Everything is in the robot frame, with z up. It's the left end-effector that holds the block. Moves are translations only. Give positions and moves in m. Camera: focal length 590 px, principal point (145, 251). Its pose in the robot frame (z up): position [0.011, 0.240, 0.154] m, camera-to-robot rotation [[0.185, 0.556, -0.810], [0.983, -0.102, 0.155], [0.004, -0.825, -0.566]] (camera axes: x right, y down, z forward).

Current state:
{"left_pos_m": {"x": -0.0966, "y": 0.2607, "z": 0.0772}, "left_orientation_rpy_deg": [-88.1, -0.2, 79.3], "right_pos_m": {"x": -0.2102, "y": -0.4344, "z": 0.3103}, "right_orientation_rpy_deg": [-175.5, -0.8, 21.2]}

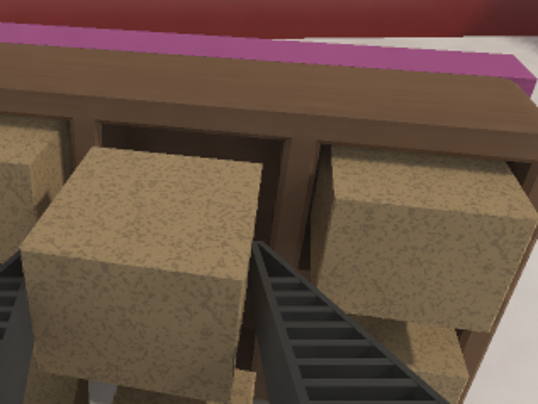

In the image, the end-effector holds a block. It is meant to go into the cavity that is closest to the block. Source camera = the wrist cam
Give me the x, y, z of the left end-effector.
{"x": -0.0966, "y": 0.2607, "z": 0.0772}
